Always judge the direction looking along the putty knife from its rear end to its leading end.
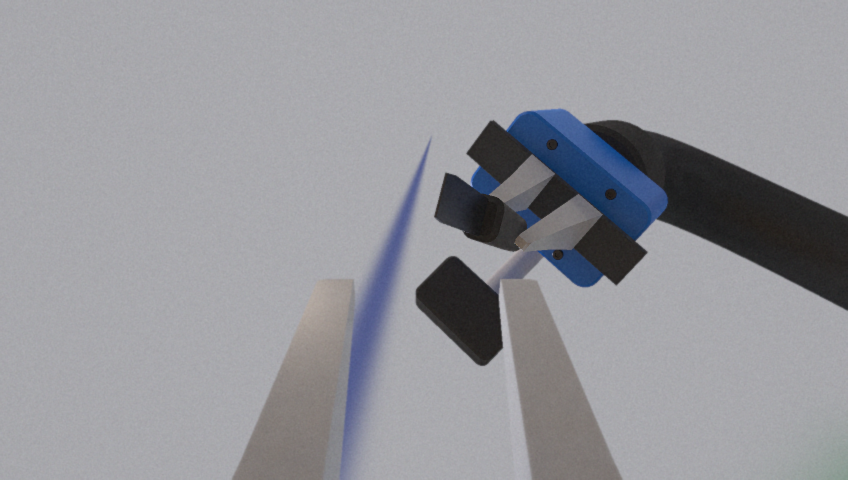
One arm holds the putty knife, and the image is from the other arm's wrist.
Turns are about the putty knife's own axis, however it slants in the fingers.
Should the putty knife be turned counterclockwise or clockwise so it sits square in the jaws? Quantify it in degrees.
28° counterclockwise
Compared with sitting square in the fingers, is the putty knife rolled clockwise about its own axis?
Yes
